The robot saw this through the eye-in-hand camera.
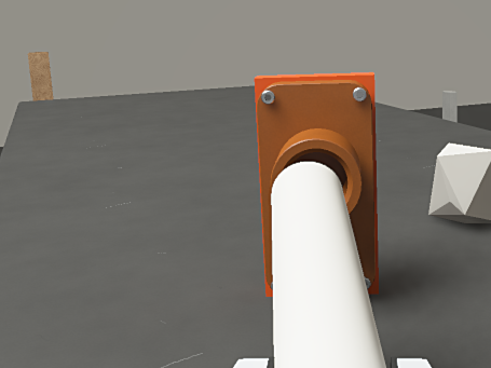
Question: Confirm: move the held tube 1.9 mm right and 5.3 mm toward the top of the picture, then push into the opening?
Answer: Not yet. That move goes the wrong way. Tilt the held tube's rear end 6° left and 10° toward the top of the picture, pivoting on its tip. Move the held tube 1.9 mm right and 5.3 mm toward the bottom of the picture. Then guide it straight in.
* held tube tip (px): (307, 194)
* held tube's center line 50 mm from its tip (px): (316, 265)
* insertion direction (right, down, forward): [0.00, -0.20, 0.98]
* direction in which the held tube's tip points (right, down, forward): [-0.10, -0.36, 0.93]

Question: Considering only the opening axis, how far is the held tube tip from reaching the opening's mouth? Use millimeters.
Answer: Can't tell exactly when looking along the axis: roughly 29 to 59 mm. A side view would settle it.
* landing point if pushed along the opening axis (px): (311, 171)
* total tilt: 11°
